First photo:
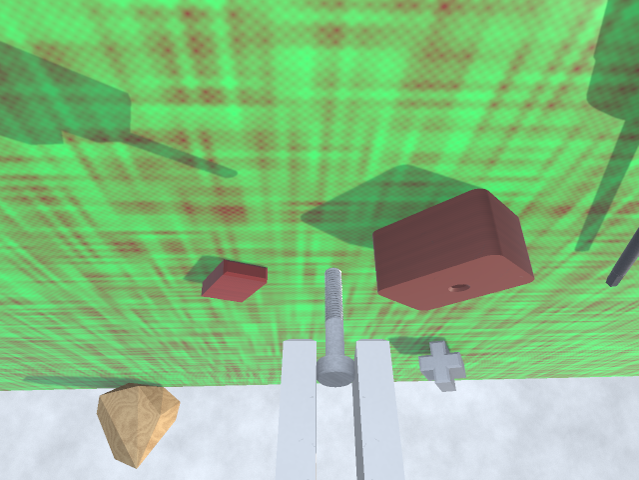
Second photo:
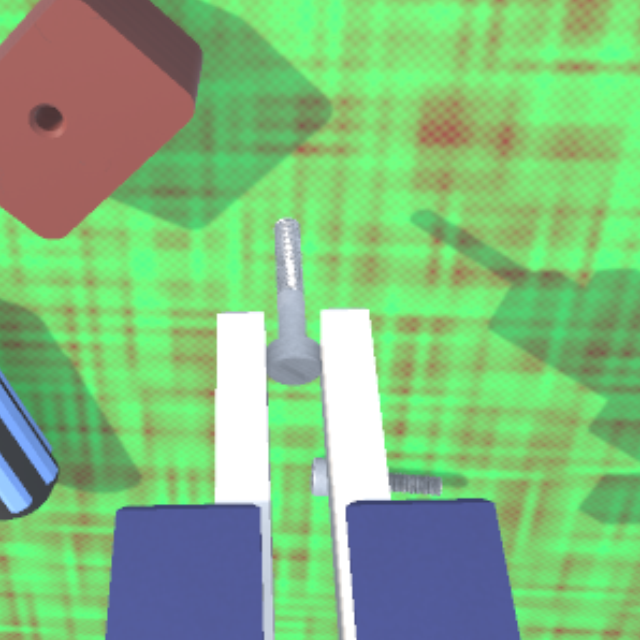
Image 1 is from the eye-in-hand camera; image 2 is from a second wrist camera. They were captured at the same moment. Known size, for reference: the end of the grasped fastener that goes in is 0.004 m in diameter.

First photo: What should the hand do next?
Tilt the grasped fastener's rear end 15.3 degrees away from the camera, pivoting on its tip. Shift the grasped fastener 30.4 mm right and 24.6 mm away from the camera. Then slide it straight in.
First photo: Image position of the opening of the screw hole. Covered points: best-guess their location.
(459, 288)
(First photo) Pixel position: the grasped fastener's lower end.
(333, 272)
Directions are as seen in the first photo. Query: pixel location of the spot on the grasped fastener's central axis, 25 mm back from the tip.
(335, 373)
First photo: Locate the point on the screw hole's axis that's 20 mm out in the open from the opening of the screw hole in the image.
(472, 363)
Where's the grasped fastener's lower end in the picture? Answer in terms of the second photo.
(286, 225)
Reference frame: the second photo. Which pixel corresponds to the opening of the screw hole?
(47, 120)
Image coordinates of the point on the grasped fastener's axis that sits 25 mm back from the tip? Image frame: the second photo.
(294, 364)
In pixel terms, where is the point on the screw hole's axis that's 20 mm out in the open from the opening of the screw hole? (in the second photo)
(17, 191)
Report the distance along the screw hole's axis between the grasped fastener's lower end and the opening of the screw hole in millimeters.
1.9 mm
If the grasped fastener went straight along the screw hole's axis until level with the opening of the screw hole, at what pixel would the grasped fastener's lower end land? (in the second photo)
(286, 218)
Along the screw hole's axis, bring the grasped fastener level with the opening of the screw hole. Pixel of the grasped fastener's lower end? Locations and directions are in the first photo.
(332, 264)
